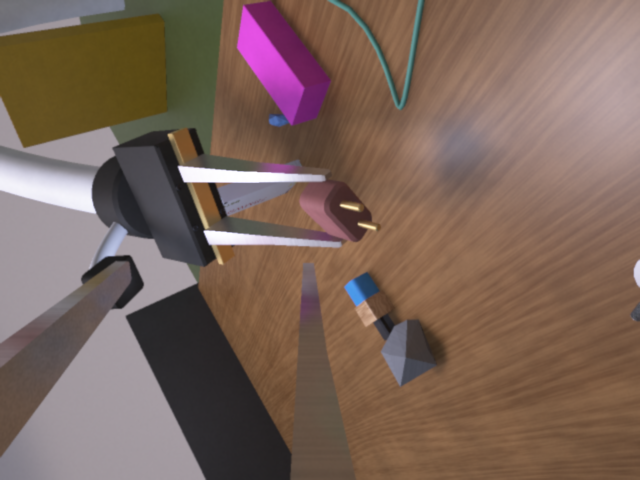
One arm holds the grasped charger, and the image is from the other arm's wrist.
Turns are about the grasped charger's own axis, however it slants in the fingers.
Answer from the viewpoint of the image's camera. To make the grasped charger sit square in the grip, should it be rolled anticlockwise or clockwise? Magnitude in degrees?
clockwise, 29.0°
